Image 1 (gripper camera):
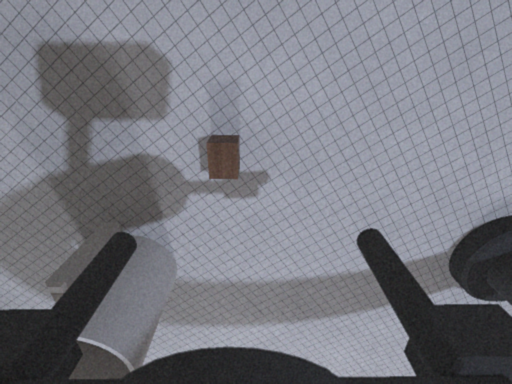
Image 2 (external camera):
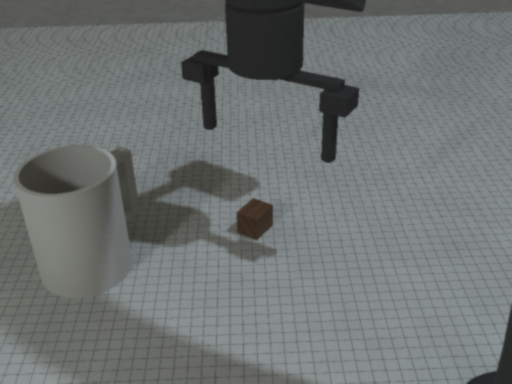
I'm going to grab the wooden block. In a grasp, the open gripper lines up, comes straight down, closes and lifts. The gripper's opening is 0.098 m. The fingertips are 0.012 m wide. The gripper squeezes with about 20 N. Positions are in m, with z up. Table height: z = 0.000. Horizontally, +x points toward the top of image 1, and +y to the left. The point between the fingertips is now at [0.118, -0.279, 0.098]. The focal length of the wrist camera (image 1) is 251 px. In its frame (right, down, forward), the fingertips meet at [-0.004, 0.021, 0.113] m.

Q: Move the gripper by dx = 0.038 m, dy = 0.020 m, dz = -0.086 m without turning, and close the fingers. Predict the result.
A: The fingers miss it, and close on air.

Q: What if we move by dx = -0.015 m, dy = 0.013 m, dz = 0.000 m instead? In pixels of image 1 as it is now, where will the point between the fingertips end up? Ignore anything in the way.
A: [219, 263]

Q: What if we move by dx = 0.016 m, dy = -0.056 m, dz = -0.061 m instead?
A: [336, 159]
